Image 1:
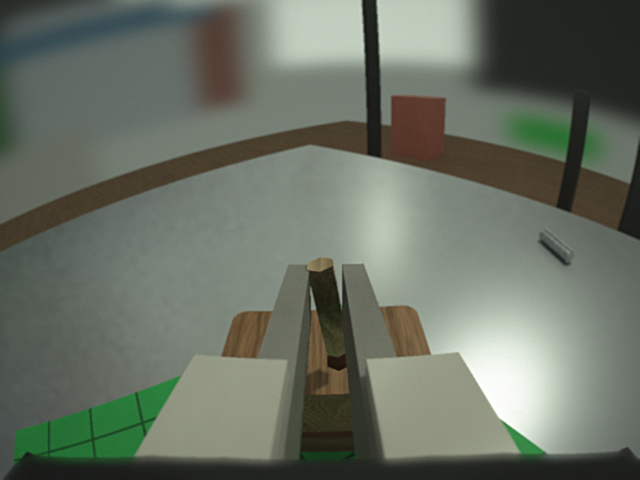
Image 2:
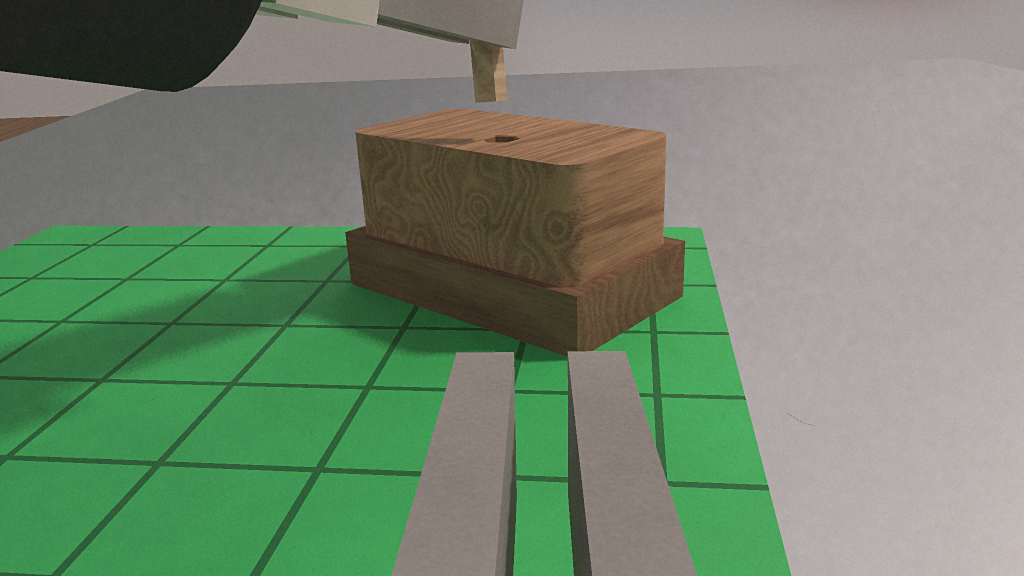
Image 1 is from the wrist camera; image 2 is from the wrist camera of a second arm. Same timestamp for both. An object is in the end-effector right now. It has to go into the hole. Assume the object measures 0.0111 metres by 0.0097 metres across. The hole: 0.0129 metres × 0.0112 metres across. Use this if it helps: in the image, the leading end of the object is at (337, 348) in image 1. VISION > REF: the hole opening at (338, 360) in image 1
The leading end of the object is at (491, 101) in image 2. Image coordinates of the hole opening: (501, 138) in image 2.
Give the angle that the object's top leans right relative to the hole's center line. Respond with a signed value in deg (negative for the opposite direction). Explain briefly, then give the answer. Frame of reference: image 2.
Tip at (491, 101)
10 mm back along its center line: (488, 71)
If it were straight, that would be at (489, 71)
The difference has a component of 1.1 px left
At about 2.99 px/mm, that's 1.1 / 2.99 = 0.4 mm
Its top leans asin(0.4 / 10) = 2° that way, so its tip points right
=> -2

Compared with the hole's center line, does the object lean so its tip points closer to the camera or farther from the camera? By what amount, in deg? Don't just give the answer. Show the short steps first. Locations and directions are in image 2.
If it were straight, the object would be seen about 81° from end-on
It's seen about 89° from end-on
Its top leans 89 - 81 = 8° farther from the camera, so its tip points closer to the camera
=> 8° closer

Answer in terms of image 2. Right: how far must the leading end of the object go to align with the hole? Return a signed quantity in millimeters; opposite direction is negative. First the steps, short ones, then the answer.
Tip at (491, 101), hole at (501, 138)
Gap along the axis ≈ 13.3 mm
Pushed straight in, it lands at (493, 140)
Its miss has a component of 7.9 px left
Scale that way ≈ 2.9 px/mm
Offset = 7.9 / 2.9 = 2.7 mm
=> 2.7

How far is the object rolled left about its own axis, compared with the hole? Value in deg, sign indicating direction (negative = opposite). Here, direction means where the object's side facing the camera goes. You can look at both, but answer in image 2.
0

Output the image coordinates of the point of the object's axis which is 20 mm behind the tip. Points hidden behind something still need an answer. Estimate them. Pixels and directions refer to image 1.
(330, 314)

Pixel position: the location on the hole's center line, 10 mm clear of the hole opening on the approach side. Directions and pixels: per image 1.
(337, 347)

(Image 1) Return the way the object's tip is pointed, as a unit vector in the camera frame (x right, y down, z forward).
[0.18, 0.90, 0.40]

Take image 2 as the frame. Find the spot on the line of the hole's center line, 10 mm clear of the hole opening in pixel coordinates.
(499, 109)

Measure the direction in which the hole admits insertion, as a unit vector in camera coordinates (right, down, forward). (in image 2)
[0.03, 0.93, 0.37]

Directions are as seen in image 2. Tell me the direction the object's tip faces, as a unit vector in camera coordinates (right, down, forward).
[0.08, 0.97, 0.24]

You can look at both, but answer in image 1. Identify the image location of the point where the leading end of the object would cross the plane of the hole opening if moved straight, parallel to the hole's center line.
(338, 366)

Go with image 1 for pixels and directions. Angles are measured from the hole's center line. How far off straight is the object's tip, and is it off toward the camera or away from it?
5°, toward the camera

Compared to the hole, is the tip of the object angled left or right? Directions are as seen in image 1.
Right.

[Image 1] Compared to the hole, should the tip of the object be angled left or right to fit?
Left.
